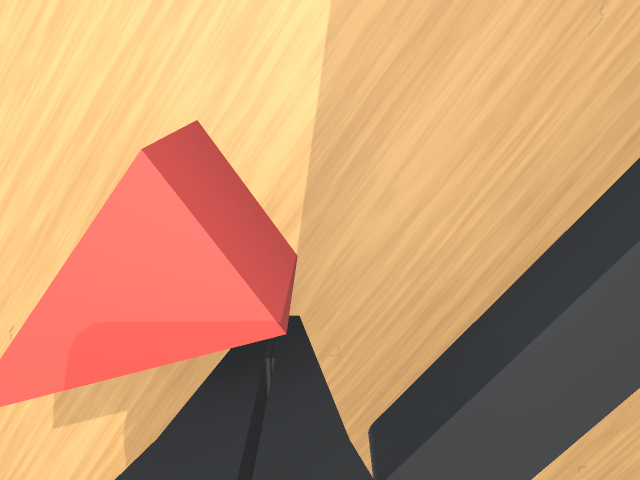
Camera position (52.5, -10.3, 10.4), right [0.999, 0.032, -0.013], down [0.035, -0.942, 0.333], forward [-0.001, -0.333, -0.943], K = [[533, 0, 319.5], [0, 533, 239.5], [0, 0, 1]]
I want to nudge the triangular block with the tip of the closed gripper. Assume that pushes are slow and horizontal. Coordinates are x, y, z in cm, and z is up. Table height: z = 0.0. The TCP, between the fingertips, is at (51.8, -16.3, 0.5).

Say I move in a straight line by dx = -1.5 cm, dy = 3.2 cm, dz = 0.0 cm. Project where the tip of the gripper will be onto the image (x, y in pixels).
(205, 199)

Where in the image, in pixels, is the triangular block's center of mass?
(157, 266)

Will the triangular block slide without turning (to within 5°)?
No
